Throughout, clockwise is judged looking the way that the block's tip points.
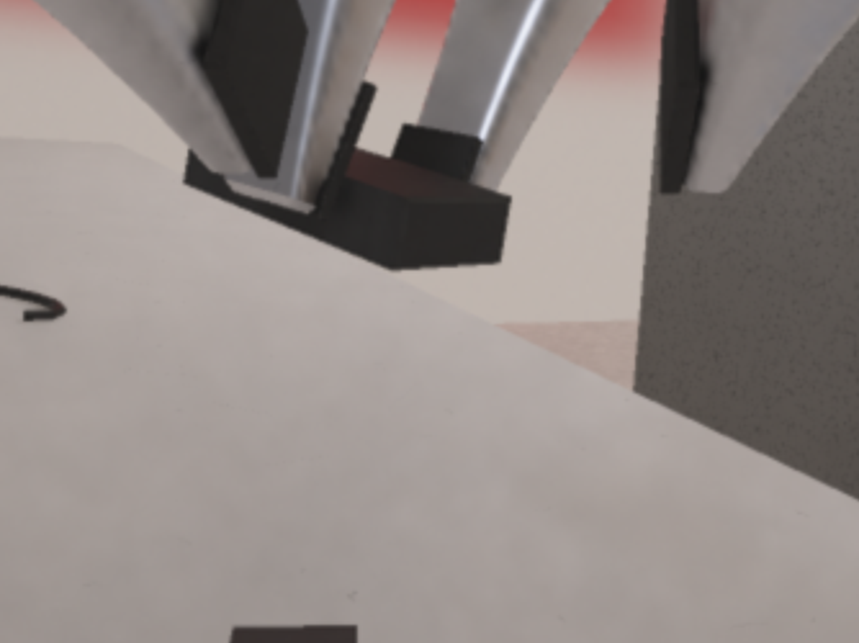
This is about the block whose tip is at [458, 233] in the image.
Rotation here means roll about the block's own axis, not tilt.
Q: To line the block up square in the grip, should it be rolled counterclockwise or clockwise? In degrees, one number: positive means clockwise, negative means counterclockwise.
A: -16.9
